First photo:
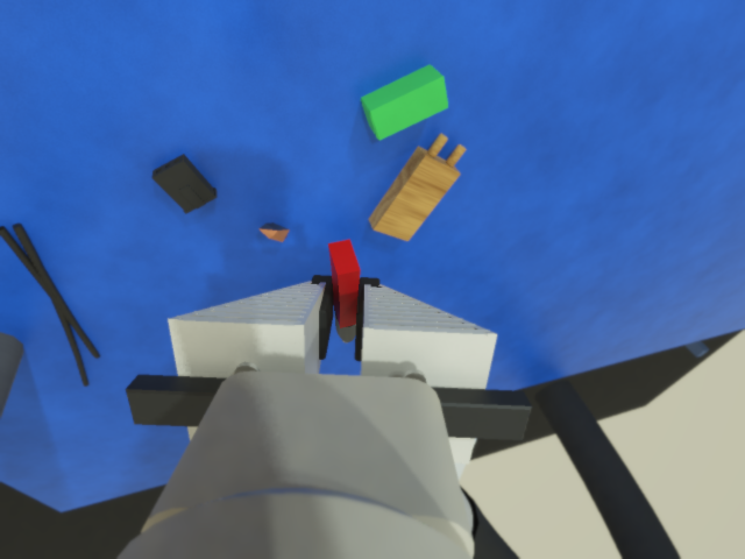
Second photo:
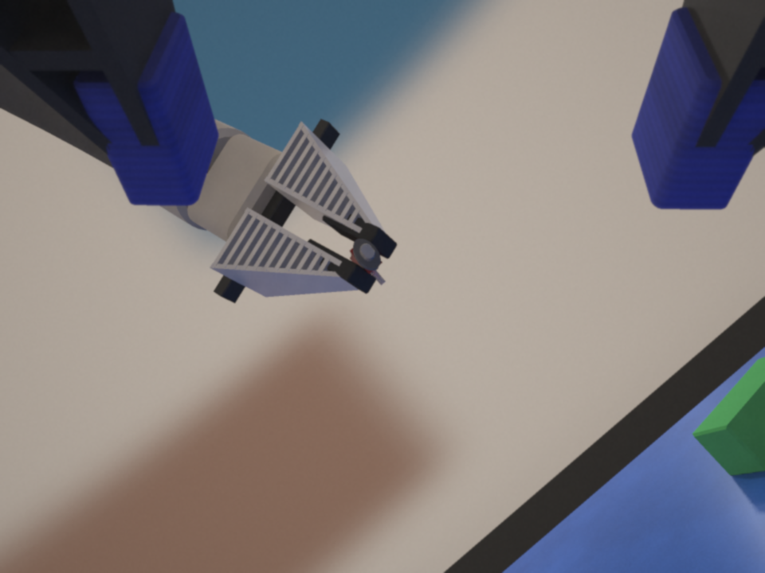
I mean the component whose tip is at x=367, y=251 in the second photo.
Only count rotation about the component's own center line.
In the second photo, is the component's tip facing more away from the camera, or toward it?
toward

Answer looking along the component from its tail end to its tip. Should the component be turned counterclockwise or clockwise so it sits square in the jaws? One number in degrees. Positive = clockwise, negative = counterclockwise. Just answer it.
18

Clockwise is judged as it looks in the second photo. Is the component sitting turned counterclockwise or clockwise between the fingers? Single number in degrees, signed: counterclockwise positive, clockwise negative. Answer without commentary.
-18

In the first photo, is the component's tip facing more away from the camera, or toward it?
away
